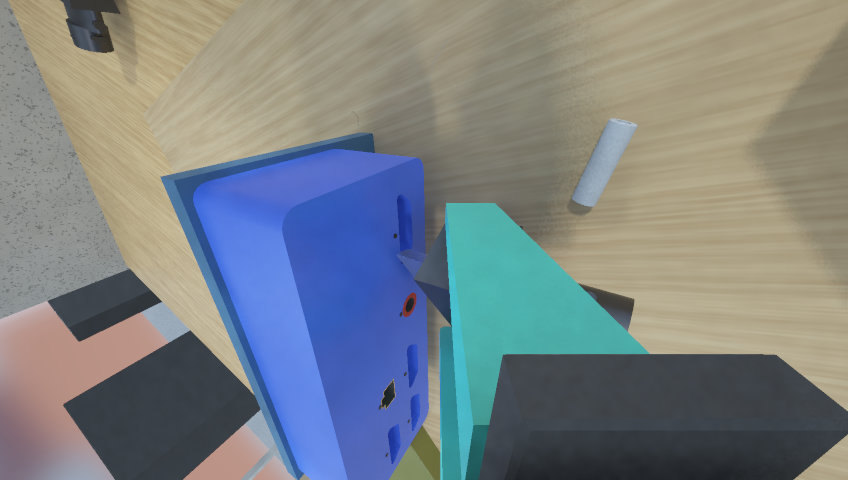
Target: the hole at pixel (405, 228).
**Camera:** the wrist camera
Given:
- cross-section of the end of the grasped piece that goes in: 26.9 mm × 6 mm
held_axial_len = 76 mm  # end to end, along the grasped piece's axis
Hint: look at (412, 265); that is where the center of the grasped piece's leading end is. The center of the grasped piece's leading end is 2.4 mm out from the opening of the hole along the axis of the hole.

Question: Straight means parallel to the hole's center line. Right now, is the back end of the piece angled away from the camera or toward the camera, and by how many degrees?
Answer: Toward the camera, 5 degrees

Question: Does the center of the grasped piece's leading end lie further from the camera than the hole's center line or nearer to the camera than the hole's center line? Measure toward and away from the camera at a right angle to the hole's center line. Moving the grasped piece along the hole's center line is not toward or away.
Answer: further

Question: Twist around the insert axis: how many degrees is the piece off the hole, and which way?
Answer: 32°, counterclockwise

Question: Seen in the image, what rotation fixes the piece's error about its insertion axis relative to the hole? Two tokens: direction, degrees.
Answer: clockwise 32
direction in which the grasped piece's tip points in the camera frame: [-0.80, -0.23, 0.55]
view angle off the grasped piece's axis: 57°
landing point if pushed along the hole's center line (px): (407, 263)
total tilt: 5°
